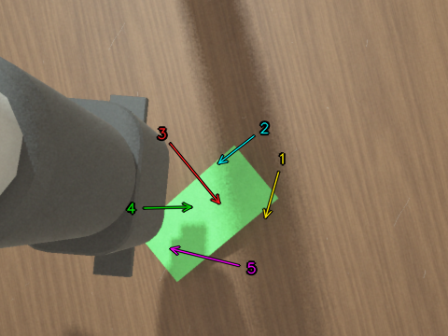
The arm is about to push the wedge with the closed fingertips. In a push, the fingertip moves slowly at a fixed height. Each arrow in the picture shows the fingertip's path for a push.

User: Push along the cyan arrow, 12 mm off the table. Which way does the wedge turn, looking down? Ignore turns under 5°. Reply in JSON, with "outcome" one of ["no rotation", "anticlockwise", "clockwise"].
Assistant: {"outcome": "anticlockwise"}

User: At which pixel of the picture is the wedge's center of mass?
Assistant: [219, 204]

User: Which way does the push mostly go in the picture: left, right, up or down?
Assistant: left

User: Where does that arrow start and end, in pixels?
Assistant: From [254, 135] to [218, 163]
